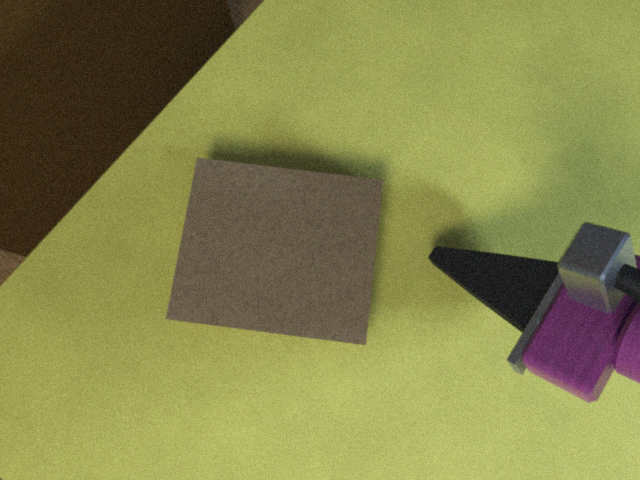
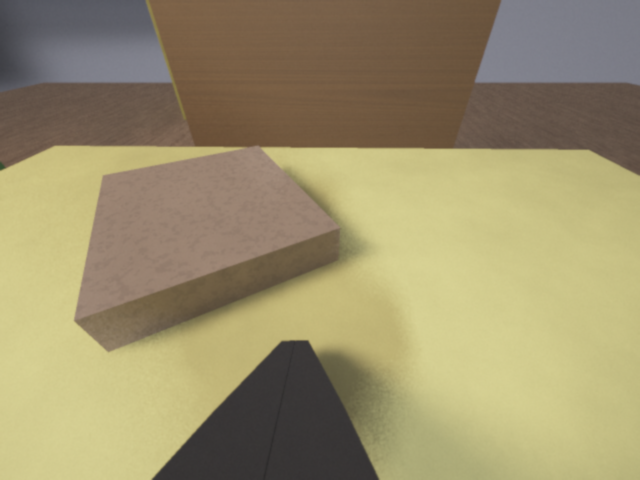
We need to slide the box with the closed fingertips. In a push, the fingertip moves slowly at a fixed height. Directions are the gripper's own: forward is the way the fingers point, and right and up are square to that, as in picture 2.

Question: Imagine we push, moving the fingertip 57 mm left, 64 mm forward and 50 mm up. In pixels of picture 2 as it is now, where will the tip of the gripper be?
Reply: [216, 232]

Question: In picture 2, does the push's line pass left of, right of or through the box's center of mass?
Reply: Through it

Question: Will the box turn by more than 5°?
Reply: No.
